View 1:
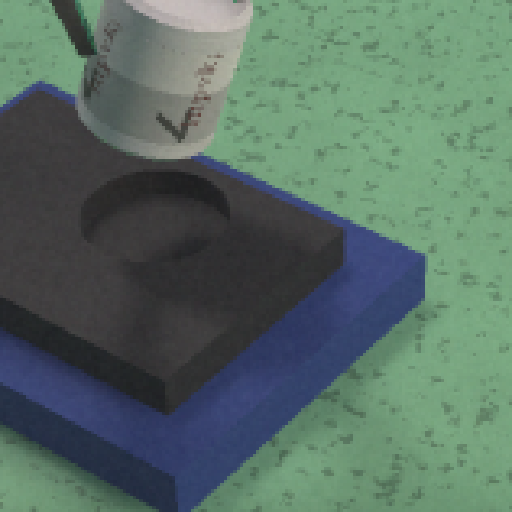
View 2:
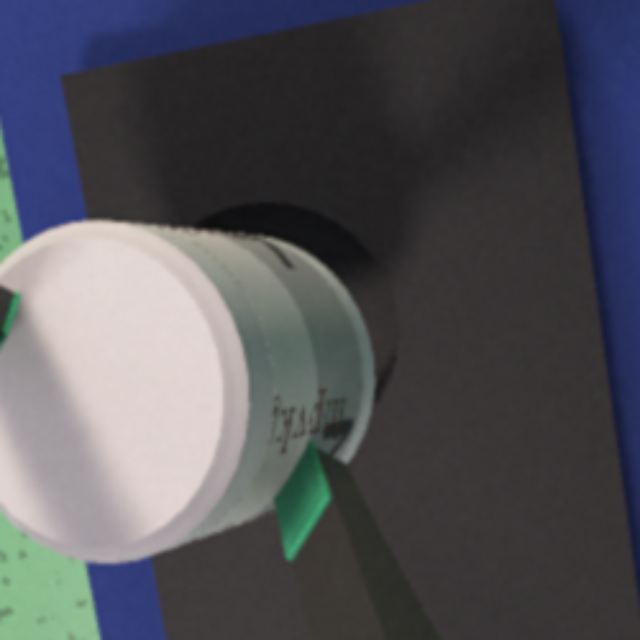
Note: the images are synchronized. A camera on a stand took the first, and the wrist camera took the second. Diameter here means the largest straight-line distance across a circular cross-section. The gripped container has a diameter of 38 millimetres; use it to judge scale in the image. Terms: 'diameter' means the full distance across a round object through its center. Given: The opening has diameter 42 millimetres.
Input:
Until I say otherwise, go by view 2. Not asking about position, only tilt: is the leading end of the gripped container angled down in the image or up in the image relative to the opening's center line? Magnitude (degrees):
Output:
Down, 8°
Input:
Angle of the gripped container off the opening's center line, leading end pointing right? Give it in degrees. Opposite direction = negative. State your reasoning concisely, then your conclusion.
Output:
Leading end at (246, 373)
30 mm back along its center line: (141, 386)
If it were straight, that would be at (210, 430)
The difference has a component of 72.3 px left
At about 8.39 px/mm, that's 72.3 / 8.39 = 8.6 mm
Its back end leans asin(8.6 / 30) = 17° that way, so its leading end points right
Answer: 17
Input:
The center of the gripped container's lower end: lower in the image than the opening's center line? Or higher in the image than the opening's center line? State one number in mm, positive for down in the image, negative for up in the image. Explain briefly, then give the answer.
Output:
Leading end at (246, 373), opening at (266, 331)
Gap along the axis ≈ 32.3 mm
Pushed straight in, it lands at (274, 329)
Its miss has a component of 2.3 px up in the image
Scale that way ≈ 6.07 px/mm
Offset = 2.3 / 6.07 = 0.4 mm
Answer: -0.4
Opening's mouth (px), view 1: (154, 215)
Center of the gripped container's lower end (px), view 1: (143, 123)
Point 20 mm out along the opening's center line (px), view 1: (149, 157)
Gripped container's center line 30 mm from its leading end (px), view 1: (171, 29)
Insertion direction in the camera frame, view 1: [0.01, 0.77, 0.64]
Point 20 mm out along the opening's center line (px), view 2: (249, 357)
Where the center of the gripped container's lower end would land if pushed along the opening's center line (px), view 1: (151, 217)
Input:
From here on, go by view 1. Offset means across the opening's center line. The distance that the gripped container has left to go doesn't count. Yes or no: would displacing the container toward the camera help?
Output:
No
